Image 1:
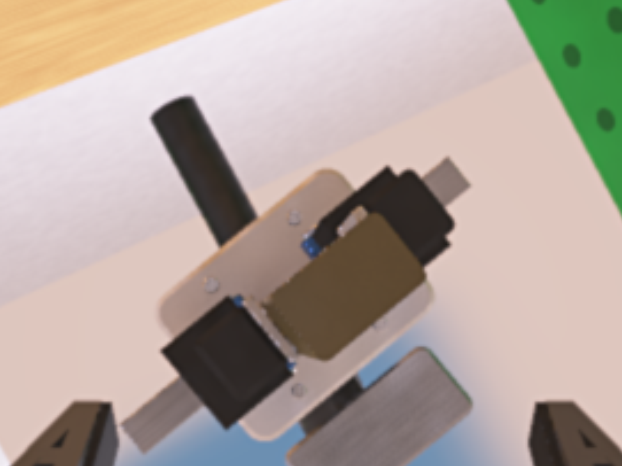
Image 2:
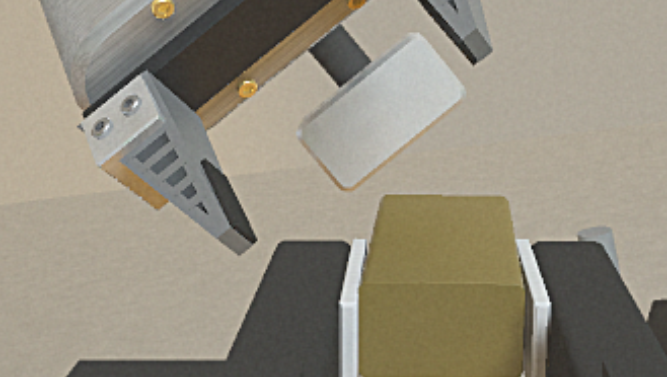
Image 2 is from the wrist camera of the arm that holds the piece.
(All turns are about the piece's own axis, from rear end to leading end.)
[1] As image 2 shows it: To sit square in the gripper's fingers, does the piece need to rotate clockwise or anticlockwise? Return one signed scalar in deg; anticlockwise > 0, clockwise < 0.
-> 0
